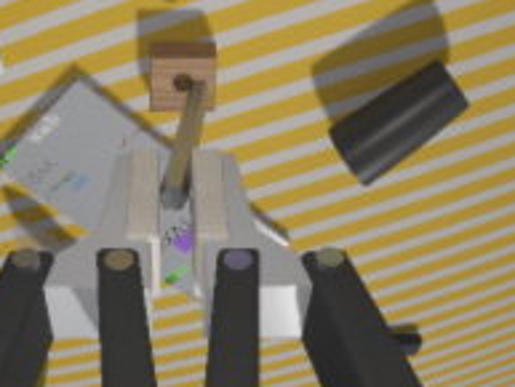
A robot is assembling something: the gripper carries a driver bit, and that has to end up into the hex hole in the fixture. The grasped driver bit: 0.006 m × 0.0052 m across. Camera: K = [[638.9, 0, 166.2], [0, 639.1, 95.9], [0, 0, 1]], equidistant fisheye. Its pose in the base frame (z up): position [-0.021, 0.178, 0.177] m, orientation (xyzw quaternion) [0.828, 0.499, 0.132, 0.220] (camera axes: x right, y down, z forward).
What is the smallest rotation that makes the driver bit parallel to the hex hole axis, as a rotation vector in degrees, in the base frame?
[-2, 12, 0]
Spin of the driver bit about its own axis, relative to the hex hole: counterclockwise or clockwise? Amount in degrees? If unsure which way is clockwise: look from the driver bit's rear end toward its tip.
Can't tell exactly from this view: probably between 16° clockwise and 20° counterclockwise. I'd look again from closer, or from another side.
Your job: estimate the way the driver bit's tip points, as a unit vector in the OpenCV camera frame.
[0.13, -0.35, 0.93]
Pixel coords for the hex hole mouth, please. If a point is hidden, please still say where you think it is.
(183,82)
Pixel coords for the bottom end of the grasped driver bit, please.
(199,88)
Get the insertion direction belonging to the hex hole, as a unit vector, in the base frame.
[0.00, 0.00, -1.00]
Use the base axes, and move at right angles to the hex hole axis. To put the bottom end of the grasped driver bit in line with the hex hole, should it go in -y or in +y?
-y
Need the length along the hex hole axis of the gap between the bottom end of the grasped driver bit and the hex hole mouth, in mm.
8.1
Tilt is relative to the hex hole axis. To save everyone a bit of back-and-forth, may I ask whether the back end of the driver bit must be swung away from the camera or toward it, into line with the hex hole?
Away
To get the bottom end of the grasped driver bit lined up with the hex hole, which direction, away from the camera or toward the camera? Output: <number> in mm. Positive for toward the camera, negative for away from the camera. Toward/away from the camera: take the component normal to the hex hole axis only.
-2.4
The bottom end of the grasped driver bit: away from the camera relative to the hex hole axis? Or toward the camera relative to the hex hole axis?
toward
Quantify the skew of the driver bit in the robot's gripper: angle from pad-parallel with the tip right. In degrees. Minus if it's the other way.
7
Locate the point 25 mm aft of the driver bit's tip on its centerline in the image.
(191,121)
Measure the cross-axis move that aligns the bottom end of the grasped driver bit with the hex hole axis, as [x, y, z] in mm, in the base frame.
[0.3, -5.3, 0.0]
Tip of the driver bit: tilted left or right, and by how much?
Right by 7°
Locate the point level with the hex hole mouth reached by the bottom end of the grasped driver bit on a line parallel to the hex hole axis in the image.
(198,74)
